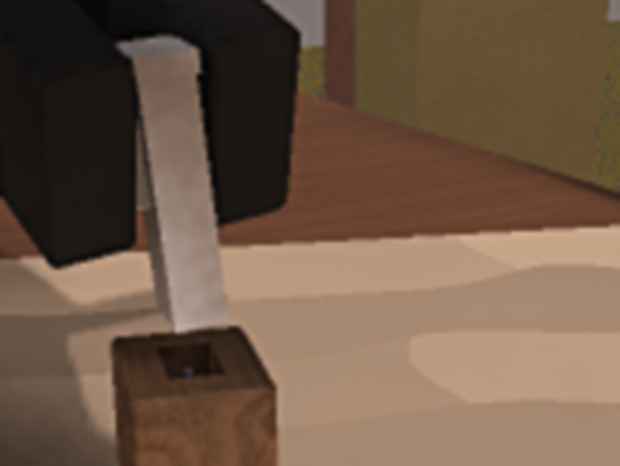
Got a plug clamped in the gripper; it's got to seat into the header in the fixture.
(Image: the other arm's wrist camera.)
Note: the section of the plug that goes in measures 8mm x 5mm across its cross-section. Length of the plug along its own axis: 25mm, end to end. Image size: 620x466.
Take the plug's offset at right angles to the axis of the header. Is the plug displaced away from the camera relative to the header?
No
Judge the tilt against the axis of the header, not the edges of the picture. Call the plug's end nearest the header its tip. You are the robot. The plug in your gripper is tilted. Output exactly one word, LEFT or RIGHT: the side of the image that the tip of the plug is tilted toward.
RIGHT
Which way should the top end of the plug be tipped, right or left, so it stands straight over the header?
It should be tipped right.
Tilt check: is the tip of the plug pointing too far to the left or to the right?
right
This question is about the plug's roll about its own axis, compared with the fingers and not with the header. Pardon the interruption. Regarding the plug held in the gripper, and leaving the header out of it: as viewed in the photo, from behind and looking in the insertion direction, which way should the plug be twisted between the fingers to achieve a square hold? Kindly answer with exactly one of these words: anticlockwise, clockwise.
anticlockwise
